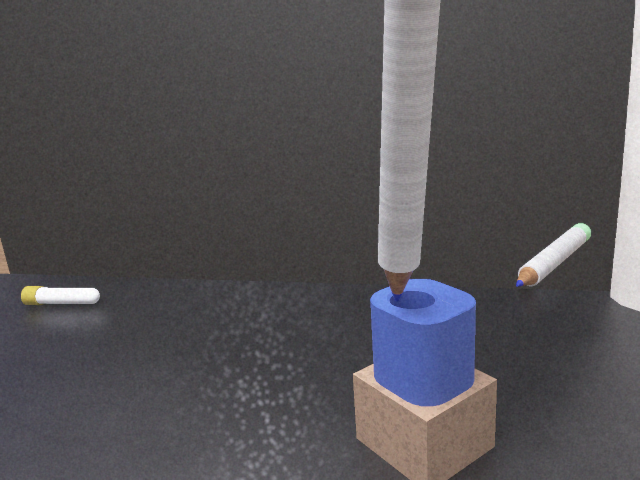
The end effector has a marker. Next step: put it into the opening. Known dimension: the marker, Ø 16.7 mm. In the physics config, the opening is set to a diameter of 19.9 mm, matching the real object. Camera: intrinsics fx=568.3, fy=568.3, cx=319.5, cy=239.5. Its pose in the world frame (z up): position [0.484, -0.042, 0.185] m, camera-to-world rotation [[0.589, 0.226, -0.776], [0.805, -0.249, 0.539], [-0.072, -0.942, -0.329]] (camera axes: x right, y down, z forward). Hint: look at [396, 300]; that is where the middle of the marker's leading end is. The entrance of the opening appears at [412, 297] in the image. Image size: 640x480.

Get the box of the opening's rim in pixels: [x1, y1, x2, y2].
[389, 288, 434, 307]

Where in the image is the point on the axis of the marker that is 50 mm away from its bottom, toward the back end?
[402, 196]

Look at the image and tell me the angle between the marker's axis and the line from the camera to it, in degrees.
50°

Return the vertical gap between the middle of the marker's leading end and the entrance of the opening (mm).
4.6 mm

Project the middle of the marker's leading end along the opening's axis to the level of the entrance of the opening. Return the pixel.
[397, 310]

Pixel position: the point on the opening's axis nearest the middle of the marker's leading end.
[411, 288]

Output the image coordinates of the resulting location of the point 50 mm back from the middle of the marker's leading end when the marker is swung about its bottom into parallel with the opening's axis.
[393, 184]

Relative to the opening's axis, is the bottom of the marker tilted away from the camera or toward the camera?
Away

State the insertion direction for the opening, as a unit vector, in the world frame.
[0.00, 0.00, -1.00]

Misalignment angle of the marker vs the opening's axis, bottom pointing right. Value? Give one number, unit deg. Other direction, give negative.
-4

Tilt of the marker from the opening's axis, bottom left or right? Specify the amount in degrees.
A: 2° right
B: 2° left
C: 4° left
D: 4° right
C

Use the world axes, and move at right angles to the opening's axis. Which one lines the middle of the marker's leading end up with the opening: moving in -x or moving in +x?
-x

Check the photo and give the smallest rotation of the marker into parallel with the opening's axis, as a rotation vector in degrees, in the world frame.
[-7, -13, 0]

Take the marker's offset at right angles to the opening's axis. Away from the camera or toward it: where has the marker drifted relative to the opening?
Toward it

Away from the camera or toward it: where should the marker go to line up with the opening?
Away from it

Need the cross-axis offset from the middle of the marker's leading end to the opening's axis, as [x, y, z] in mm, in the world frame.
[-4.3, 13.1, 0.0]

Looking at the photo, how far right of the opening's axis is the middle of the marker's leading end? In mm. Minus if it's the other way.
-6.6

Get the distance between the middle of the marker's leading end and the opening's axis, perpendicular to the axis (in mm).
13.8 mm
